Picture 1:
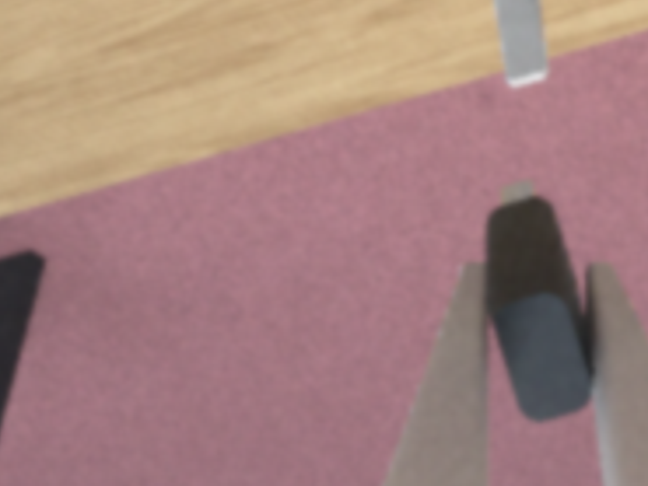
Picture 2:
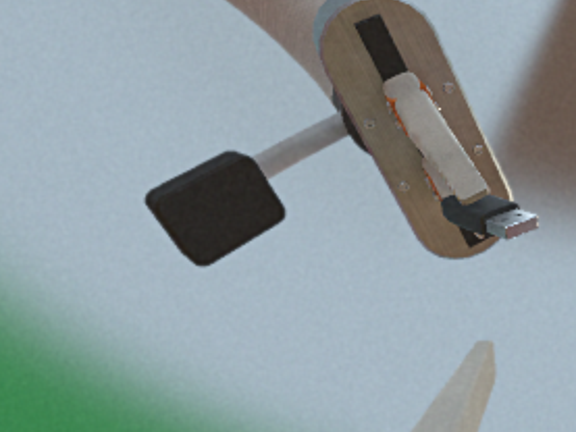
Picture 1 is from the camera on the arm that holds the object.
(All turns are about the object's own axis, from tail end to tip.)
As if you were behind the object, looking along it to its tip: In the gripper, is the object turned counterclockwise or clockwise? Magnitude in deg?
17° counterclockwise

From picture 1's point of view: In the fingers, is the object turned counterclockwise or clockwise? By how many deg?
17° counterclockwise

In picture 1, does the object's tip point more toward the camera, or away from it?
away

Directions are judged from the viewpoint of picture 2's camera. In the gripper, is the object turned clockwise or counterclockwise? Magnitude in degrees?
17° clockwise
